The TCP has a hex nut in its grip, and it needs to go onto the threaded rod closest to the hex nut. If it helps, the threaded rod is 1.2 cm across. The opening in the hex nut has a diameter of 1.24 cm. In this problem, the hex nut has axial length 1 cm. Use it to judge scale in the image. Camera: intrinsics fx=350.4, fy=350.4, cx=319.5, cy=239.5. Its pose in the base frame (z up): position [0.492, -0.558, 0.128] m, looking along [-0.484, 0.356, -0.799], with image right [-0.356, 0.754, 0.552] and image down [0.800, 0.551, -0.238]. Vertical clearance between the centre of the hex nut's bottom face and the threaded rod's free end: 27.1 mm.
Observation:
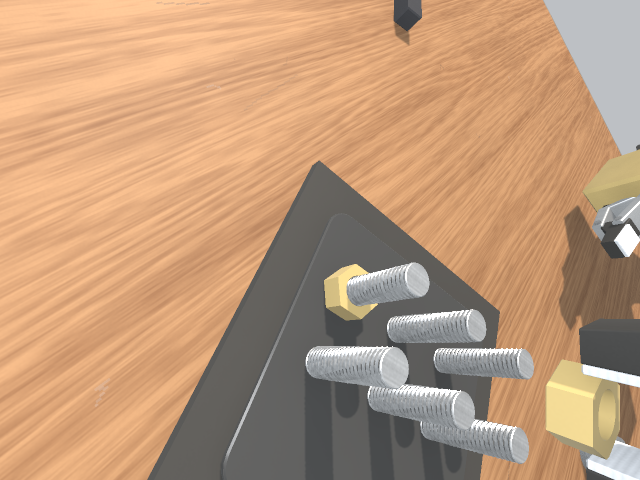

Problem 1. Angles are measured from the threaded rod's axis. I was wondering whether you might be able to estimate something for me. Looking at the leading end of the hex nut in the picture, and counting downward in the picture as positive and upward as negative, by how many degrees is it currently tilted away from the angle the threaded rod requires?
-11°

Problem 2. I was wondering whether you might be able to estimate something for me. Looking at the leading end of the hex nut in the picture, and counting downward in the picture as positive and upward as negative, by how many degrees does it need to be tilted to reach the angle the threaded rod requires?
+11°

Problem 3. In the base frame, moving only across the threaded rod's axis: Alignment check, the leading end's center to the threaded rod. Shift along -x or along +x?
+x

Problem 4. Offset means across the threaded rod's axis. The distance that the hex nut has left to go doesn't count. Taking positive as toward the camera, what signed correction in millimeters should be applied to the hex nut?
+4.1 mm

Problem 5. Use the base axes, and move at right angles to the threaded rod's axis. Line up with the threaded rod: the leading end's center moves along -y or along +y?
-y

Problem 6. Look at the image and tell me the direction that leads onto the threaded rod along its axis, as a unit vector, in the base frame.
[0.00, 0.00, -1.00]

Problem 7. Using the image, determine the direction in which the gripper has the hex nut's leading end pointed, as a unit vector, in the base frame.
[-0.17, -0.13, -0.98]

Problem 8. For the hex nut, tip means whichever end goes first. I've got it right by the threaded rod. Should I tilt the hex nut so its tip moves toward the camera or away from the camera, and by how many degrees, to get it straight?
Tip away from the camera, 4°

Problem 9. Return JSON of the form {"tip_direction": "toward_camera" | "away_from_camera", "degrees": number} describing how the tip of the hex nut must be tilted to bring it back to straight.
{"tip_direction": "away_from_camera", "degrees": 4}

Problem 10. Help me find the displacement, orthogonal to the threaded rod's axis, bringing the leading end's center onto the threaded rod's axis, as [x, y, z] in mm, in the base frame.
[7.4, -2.1, 0.0]
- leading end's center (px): (560, 400)
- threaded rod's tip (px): (464, 410)
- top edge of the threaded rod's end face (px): (464, 391)
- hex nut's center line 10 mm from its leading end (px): (606, 414)
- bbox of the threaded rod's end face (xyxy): [453, 391, 475, 430]
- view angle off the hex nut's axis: 70 deg
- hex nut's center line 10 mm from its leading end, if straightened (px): (604, 405)
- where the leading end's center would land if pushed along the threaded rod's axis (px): (471, 390)
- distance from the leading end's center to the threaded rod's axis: 0.0077 m
